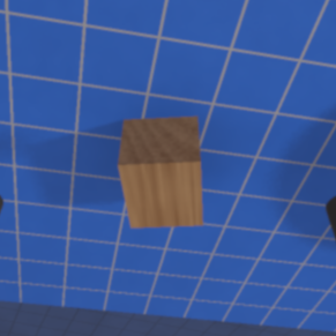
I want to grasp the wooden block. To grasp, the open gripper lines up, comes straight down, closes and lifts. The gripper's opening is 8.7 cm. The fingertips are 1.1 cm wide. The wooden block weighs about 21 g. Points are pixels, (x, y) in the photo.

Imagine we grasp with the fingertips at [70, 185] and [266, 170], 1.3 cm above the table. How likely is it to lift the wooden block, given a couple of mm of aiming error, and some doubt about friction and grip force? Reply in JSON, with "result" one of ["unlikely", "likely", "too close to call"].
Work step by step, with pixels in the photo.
Way in: clear.
The fingers overlap it by 1.3 cm from their tips.
Width at the pads: 3.1 cm
Once gripped, the pads press on it head-on.
Weight: about 21 g
Center of mass: [163, 173], 0.3 cm horizontally from the middle of where it's gripped
The pads can hold that.
Answer: {"result": "likely"}
